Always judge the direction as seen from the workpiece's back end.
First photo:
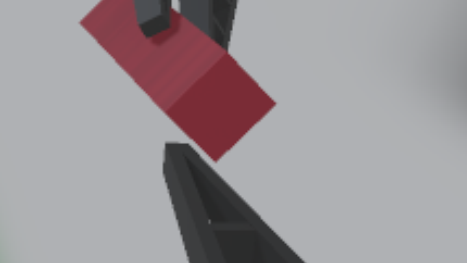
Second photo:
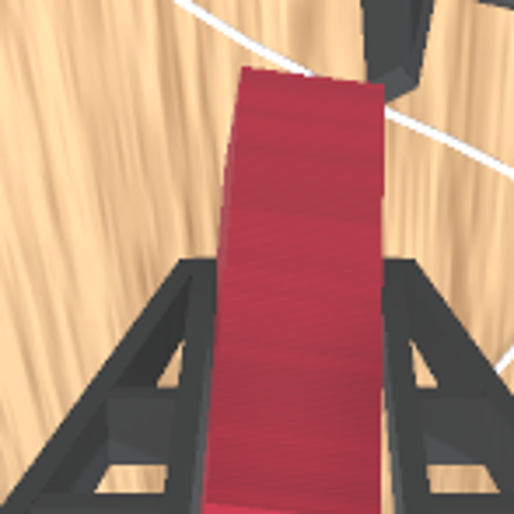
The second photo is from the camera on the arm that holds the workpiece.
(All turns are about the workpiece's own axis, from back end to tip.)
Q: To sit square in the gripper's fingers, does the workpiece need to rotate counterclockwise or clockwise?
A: Counterclockwise
